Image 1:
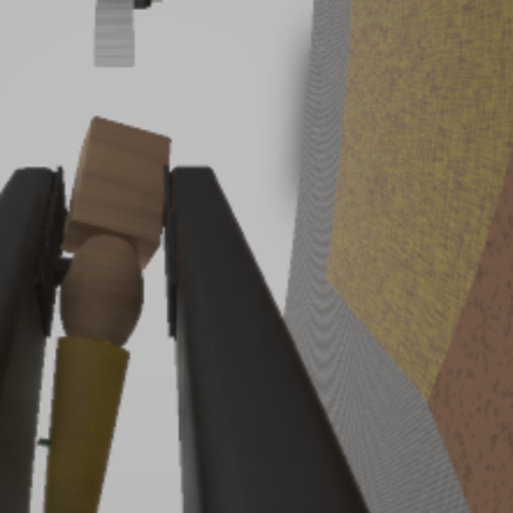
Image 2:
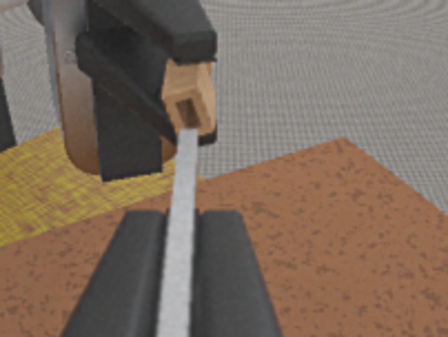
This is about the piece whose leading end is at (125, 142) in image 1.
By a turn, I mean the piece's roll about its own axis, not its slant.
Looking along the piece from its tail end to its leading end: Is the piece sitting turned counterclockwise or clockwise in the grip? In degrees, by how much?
17.7° clockwise

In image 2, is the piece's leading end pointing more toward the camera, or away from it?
Toward
